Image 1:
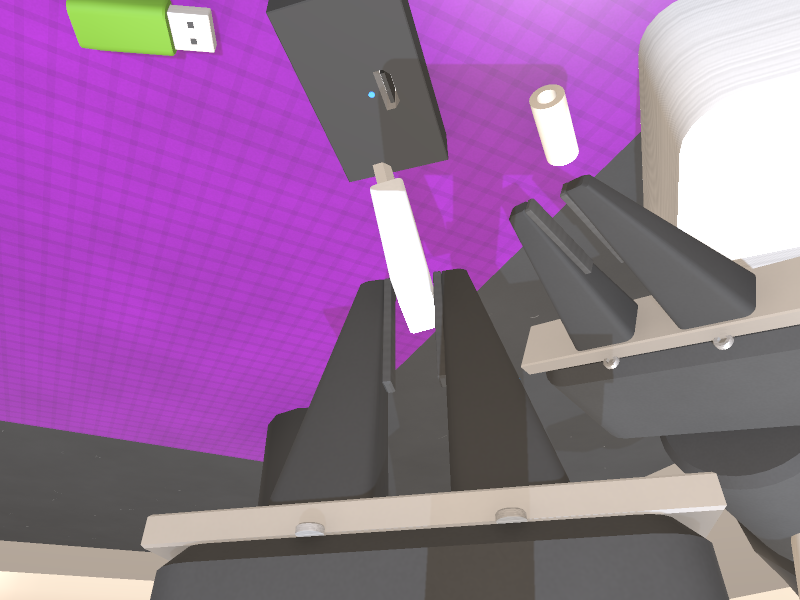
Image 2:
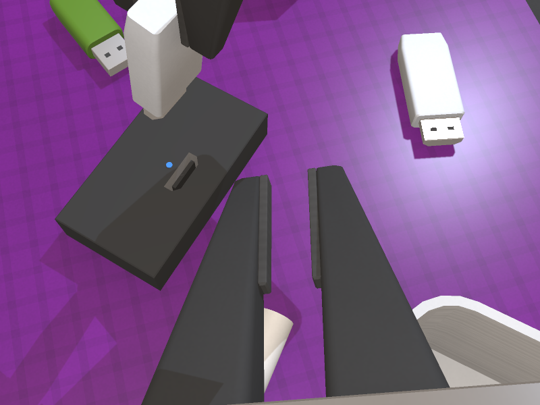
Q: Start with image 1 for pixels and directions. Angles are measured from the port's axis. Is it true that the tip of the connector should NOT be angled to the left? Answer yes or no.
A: yes
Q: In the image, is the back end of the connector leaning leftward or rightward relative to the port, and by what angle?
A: Rightward, 10°
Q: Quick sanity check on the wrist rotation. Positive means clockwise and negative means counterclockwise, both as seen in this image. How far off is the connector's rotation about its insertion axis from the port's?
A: 4°
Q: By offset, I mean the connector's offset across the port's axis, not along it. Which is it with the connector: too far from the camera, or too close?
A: Too close to the camera, 0.7 mm.
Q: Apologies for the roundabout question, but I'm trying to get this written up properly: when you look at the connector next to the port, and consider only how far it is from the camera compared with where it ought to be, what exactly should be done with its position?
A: Move it farther from the camera
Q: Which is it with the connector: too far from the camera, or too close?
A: Too close to the camera, 0.7 mm.
